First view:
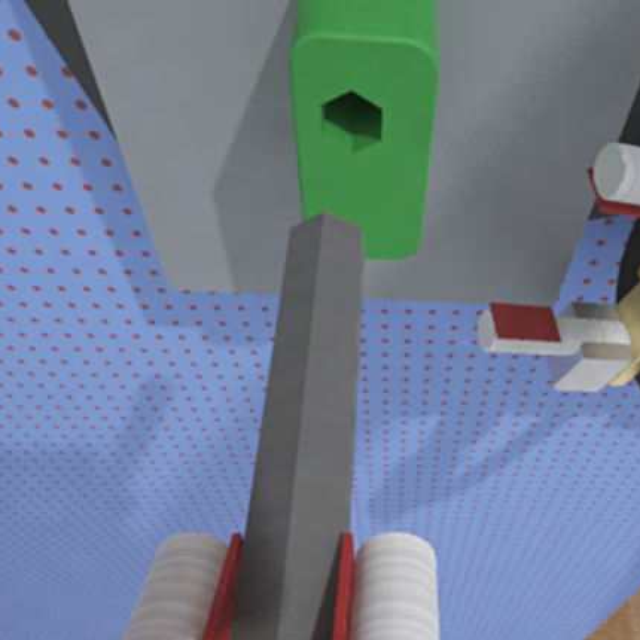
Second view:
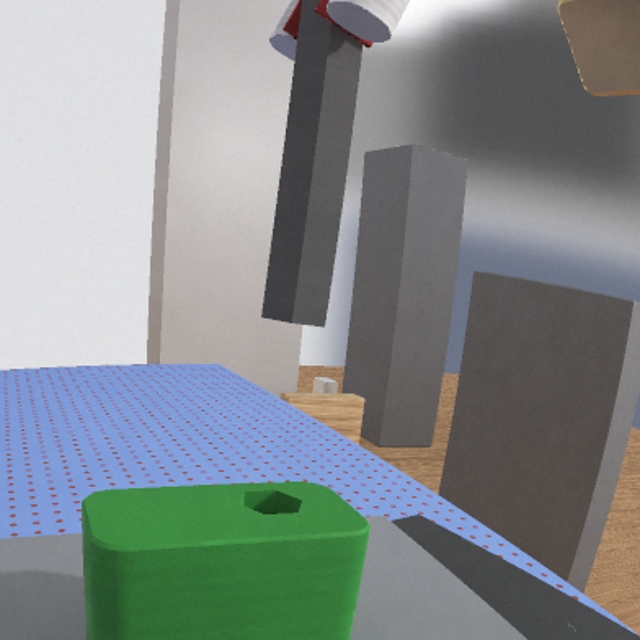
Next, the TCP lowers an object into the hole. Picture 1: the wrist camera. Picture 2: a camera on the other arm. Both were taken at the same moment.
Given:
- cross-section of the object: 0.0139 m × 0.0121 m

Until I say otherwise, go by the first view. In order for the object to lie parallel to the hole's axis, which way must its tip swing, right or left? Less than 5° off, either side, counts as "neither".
neither

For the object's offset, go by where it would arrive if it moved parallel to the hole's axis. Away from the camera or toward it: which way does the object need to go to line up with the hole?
away

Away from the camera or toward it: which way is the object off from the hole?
toward

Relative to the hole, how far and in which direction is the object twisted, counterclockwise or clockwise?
It's twisted 4° counterclockwise.

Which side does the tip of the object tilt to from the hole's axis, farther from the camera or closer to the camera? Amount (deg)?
3° farther
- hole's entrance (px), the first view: [351, 123]
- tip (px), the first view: [328, 244]
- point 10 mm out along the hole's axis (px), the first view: [349, 155]
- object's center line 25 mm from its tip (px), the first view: [317, 356]
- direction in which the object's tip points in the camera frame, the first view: [0.00, -0.83, 0.55]
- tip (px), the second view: [294, 321]
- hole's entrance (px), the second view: [270, 501]
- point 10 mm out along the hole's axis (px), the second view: [275, 455]
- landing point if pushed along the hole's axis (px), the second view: [277, 497]
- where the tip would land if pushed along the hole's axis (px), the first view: [340, 112]

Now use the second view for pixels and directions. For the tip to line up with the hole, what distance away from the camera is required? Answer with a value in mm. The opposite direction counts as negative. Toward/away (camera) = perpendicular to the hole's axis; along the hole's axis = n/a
-3

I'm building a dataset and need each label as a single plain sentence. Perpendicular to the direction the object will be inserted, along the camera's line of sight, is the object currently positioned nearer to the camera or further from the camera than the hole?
It is positioned further from the camera.
